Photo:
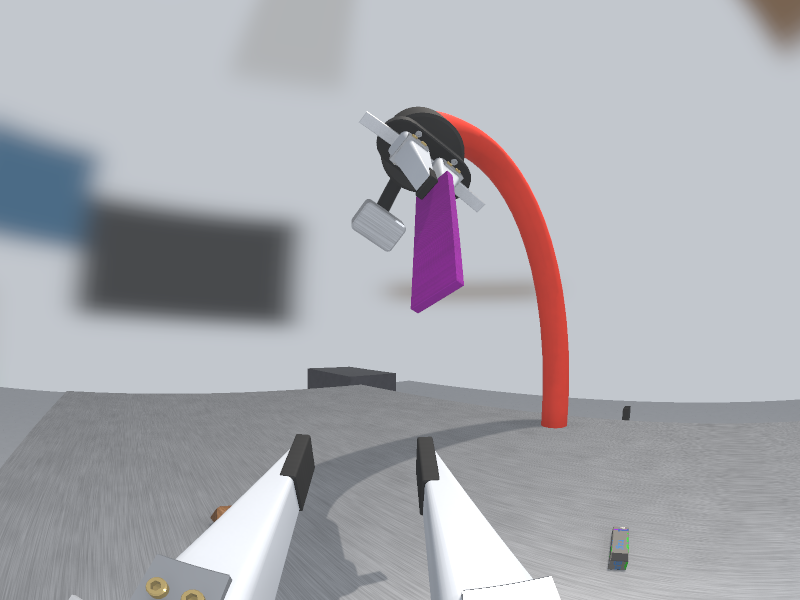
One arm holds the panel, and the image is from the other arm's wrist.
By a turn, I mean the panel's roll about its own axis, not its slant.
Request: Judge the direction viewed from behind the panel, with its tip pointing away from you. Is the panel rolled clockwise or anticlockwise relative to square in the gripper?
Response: Anticlockwise

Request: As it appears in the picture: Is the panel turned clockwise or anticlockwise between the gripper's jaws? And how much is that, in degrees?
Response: Clockwise, 5°
